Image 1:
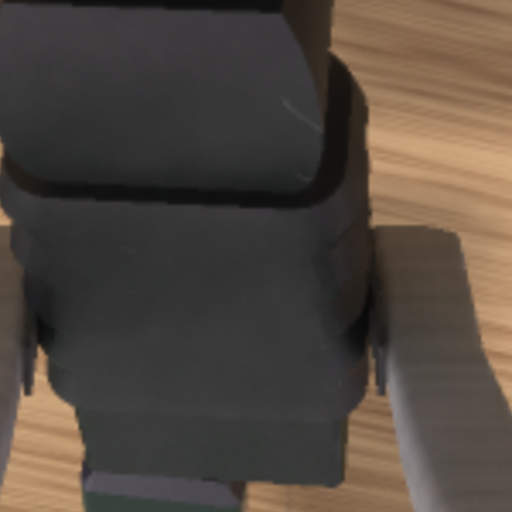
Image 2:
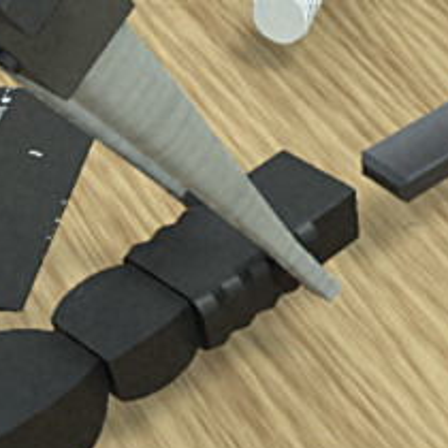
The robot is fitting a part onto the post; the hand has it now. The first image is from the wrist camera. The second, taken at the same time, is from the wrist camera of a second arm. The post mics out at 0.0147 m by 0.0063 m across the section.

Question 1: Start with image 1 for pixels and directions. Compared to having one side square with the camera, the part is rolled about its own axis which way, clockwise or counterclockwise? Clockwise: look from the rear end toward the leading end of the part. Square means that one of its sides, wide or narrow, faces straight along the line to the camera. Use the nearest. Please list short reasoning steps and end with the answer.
Across its leading end, its midline runs from (97, 403) to (349, 418)
Square to the camera, that would run from (97, 429) to (347, 391)
So it's rolled about 13° clockwise
Final answer: Clockwise
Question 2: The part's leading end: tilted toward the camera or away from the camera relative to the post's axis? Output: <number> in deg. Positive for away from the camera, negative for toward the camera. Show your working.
If it were straight, the part would be seen about 25° from end-on
It's seen about 27° from end-on
Its rear end leans 27 - 25 = 2° away from the camera, so its leading end points toward the camera
Final answer: -2
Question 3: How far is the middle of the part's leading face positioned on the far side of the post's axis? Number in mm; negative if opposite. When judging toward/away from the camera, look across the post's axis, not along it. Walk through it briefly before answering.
Image 1: leading end at (222, 410), post at (164, 459)
Image 2: leading end at (321, 193), post at (379, 180)
Let g be the gap along the axis, d the offset away from image 1's camera, and s the offset to the right in image 1
s ≈ 5.1 mm
In image 1 it looks 3.8 mm out along the axis: 0.41 g + 0.91 d - 0.03 s = 3.8
In image 2 it looks 11.8 mm out along the axis: 0.85 g + 0.33 d + 0.42 s = 11.8
Solving: g = 11.7 mm, d = -0.9 mm
Final answer: -0.9
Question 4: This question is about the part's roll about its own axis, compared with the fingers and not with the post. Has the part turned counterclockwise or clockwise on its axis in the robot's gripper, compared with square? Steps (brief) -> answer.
Across its leading end, its midline runs from (97, 403) to (349, 418)
Square in the fingers, that would run from (96, 414) to (349, 406)
So it's rolled about 6° clockwise
Final answer: Clockwise
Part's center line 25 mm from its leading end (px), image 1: (199, 257)
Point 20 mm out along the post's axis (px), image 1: (160, 357)
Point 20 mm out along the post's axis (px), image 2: (307, 223)
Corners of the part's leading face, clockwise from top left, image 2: (282, 147), (356, 188), (361, 238), (289, 197)
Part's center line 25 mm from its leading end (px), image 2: (234, 255)
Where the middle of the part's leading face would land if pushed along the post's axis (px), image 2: (363, 168)
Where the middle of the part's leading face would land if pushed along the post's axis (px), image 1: (221, 468)
